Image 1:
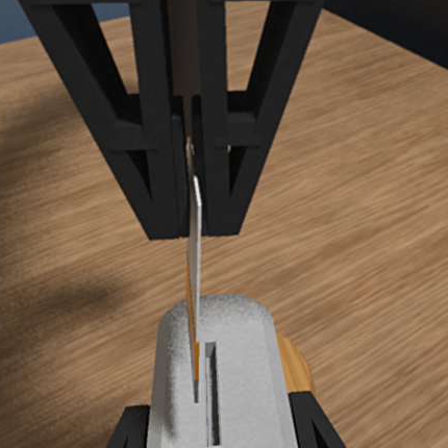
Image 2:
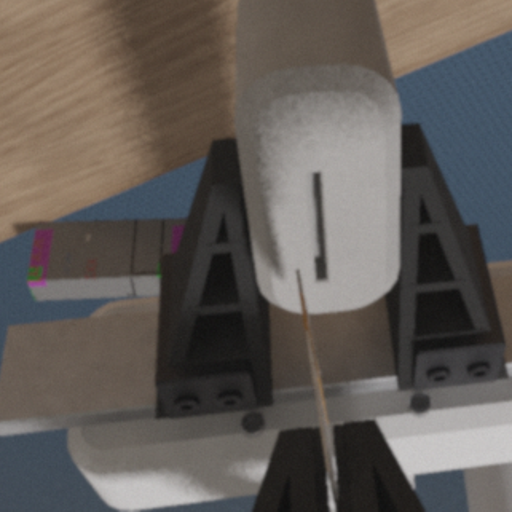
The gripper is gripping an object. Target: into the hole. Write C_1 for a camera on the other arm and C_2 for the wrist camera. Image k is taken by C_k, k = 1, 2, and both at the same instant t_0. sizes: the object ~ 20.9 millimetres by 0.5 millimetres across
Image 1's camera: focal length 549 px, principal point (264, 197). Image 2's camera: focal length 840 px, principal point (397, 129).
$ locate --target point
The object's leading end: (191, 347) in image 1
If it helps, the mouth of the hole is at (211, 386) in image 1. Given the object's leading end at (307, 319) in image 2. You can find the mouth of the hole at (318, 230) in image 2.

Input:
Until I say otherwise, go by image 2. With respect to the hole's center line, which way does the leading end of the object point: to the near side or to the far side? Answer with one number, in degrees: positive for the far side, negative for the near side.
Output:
0.0

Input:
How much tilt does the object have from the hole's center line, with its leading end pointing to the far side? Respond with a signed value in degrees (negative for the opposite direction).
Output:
0.0

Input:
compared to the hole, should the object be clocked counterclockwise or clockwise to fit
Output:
clockwise

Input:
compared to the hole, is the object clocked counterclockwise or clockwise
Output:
counterclockwise

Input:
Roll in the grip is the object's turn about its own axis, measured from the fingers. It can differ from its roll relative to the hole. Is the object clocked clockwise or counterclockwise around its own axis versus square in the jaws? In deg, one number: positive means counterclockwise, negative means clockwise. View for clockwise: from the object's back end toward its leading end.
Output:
+3.7
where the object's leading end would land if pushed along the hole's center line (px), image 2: (303, 253)
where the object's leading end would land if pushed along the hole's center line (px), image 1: (196, 409)

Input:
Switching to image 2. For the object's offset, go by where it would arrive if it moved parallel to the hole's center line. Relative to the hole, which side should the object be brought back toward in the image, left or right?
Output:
Right

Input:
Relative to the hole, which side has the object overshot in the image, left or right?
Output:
Left
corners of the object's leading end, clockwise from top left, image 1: (186, 304), (189, 304), (198, 400), (194, 401)

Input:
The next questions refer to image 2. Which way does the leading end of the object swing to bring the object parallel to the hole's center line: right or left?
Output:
right

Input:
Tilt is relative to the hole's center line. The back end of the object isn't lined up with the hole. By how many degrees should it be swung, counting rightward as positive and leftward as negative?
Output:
-3.9°
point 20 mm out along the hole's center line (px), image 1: (205, 285)
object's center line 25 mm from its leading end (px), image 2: (334, 490)
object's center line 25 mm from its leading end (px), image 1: (193, 191)

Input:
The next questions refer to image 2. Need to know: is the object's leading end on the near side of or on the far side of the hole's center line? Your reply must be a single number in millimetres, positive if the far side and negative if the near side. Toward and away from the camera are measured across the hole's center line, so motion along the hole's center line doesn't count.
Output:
+4
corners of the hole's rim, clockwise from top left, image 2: (307, 174), (320, 173), (327, 280), (316, 281)
